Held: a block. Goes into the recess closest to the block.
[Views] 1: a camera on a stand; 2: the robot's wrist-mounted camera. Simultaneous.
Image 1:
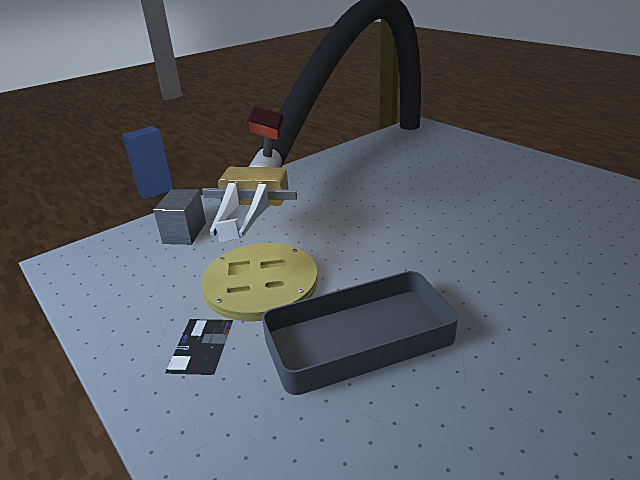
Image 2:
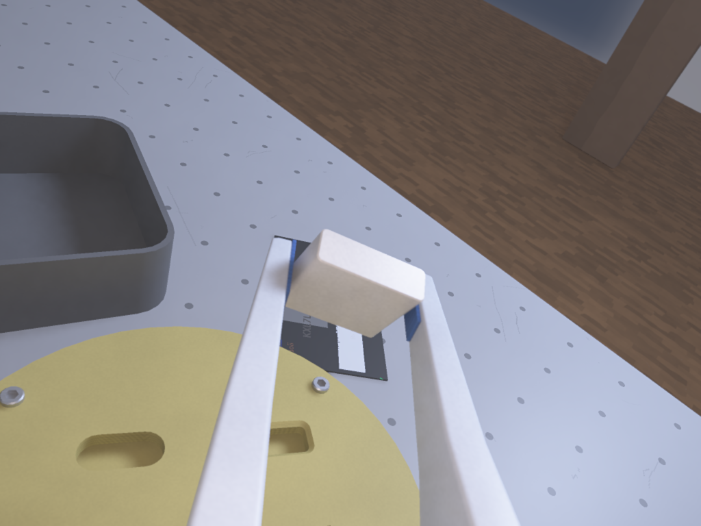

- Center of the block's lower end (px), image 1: [231, 239]
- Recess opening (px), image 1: [238, 288]
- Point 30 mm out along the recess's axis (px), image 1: [235, 269]
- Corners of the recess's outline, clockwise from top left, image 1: [227, 287], [250, 284], [250, 289], [227, 292]
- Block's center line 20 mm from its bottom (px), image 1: [226, 223]
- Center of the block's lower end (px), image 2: [328, 306]
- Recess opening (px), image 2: [268, 439]
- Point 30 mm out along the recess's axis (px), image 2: [288, 384]
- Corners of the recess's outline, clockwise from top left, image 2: [224, 429], [305, 423], [311, 449], [227, 456]
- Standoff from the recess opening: 70.3 mm
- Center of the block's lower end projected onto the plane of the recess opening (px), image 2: [269, 455]
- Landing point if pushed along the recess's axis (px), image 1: [239, 285]

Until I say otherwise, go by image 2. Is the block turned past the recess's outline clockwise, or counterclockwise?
clockwise

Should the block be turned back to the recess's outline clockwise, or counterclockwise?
counterclockwise

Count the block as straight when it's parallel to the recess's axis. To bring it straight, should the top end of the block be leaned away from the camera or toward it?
Lean it 15 degrees away from the camera.

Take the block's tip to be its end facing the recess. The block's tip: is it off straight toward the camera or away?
Away, by 15°.

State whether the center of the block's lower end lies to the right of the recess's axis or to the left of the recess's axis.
Right

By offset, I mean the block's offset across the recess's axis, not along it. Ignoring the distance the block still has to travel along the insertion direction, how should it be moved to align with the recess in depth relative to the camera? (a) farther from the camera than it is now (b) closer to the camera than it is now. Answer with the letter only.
a

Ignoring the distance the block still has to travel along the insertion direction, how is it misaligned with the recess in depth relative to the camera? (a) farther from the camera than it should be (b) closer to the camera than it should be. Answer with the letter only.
b

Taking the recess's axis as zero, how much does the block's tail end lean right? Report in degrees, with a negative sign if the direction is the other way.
+15

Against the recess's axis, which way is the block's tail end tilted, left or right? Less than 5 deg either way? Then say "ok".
Right

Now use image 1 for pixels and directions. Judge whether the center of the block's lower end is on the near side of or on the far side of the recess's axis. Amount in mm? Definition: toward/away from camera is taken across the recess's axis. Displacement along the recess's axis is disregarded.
Far side, 5.9 mm

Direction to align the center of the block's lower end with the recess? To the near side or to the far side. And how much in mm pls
Near side, 5.9 mm
